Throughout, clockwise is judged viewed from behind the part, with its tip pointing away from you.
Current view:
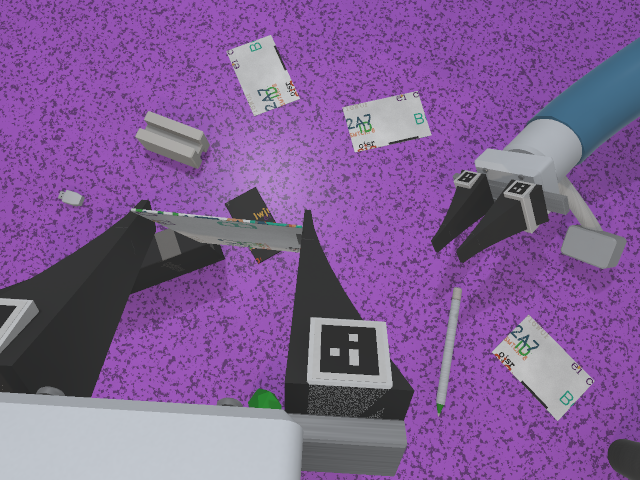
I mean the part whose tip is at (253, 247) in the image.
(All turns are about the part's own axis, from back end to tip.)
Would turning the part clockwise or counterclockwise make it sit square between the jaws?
counterclockwise
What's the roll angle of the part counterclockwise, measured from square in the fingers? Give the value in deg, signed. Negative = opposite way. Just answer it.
-2.3
